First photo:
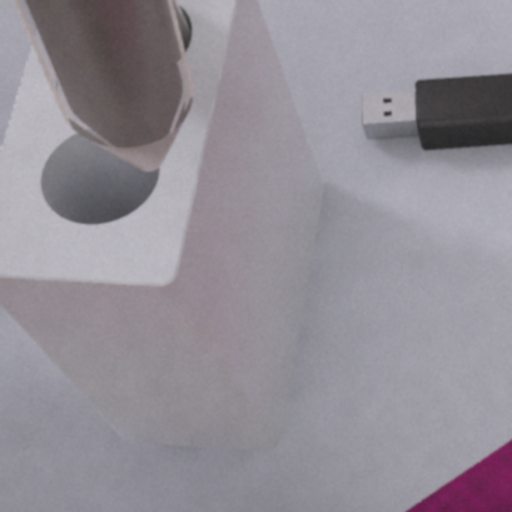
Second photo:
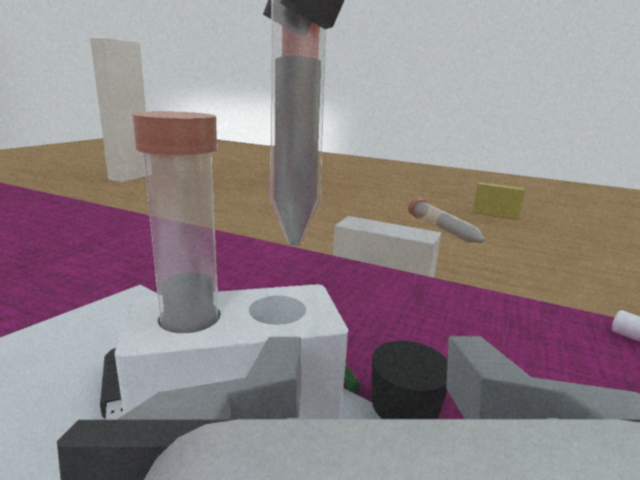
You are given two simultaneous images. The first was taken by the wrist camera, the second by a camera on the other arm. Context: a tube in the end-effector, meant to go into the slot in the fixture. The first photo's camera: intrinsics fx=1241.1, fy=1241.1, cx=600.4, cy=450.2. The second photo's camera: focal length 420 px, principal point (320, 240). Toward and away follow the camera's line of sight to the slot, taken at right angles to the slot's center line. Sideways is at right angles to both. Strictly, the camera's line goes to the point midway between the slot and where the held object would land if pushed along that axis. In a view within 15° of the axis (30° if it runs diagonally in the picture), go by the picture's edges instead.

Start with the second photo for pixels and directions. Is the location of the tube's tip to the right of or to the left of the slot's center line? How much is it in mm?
Right, 5.1 mm
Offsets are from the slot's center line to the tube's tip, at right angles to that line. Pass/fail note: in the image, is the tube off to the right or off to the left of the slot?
Off to the right
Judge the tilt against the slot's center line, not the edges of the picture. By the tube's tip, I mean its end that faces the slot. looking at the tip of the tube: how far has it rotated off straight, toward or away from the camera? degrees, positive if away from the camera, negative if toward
-9°
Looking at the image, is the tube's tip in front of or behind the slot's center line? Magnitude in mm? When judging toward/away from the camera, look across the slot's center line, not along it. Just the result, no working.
Behind, 16.1 mm
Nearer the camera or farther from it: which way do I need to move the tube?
Nearer the camera.
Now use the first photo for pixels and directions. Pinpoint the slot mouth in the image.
(100, 174)
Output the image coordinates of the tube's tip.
(148, 158)
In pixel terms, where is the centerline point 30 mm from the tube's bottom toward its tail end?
(101, 18)
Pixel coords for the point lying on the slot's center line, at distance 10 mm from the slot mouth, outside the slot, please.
(75, 135)
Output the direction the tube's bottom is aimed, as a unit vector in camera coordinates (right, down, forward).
[-0.15, 0.35, 0.93]
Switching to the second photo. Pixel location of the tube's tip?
(294, 244)
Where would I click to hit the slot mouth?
(277, 309)
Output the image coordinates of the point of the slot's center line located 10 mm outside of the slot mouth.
(278, 281)
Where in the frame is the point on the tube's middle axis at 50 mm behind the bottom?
(297, 93)
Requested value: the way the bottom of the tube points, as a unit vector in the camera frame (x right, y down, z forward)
[-0.03, 0.98, 0.21]
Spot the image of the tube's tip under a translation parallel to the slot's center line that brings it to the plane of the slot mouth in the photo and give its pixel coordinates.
(293, 286)
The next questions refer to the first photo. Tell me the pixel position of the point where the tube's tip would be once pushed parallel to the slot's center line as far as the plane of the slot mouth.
(184, 221)
